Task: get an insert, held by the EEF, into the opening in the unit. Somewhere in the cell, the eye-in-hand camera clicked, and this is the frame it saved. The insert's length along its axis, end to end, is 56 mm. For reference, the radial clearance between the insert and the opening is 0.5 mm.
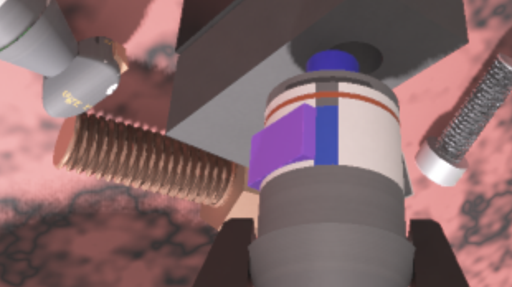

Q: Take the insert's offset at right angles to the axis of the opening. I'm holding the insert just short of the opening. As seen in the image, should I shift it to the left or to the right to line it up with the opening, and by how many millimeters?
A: To the right, 3.0 mm
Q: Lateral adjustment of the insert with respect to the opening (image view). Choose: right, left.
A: Right
